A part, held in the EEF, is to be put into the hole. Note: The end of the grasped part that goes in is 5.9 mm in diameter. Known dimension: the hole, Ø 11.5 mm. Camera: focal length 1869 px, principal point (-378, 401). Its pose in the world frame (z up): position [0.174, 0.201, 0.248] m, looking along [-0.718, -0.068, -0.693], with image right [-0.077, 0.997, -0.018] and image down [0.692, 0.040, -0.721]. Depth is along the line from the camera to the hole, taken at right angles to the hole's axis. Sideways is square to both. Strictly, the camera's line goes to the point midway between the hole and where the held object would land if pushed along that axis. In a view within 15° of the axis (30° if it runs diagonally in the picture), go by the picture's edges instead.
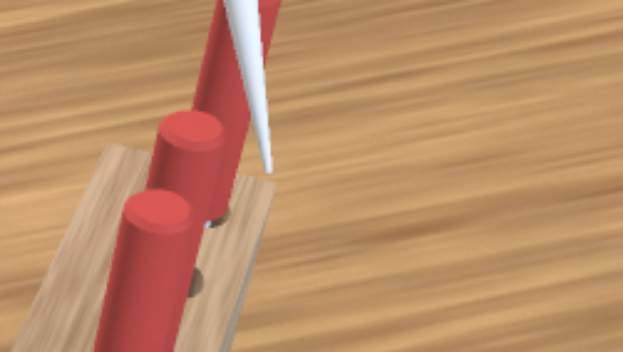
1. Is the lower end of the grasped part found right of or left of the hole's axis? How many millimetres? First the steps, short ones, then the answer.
Bottom at (268, 171), hole at (170, 278)
Gap along the axis ≈ 24.3 mm
Pushed straight in, it lands at (236, 286)
Its miss has a component of 66.8 px right
Scale that way ≈ 6.1 px/mm
Offset = 66.8 / 6.1 = 11.0 mm
Final answer: 11.0 mm right
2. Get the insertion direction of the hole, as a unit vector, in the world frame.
[0.00, 0.00, -1.00]
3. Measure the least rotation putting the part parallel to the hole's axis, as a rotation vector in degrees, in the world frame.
[-18, 16, 0]
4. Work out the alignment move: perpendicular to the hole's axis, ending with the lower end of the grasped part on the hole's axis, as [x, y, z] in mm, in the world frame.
[-1.7, -10.9, 0.0]
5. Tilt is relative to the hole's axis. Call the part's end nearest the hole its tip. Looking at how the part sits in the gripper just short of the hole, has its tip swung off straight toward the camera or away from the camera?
Its tip has swung 11° toward the camera.
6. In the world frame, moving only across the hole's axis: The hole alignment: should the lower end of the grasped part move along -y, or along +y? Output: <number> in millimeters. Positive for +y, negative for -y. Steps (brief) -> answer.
Move right ≈ -10.9 mm, along [0.29, 0.96, 0.00]
Move farther from the camera ≈ -1.6 mm, along [-0.96, 0.29, 0.00]
y: -10.9 × 0.96 + -1.6 × 0.29 = -10.9 mm
Final answer: -10.9
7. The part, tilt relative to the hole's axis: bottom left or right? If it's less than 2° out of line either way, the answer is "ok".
right
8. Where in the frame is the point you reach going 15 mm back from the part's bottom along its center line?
(254, 85)
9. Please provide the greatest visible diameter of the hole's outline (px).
69
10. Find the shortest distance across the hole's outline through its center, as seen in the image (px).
42
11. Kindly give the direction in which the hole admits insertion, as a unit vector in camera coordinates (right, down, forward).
[0.02, 0.72, 0.69]
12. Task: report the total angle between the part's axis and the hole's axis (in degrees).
24
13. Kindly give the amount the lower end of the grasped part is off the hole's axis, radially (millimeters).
11.1
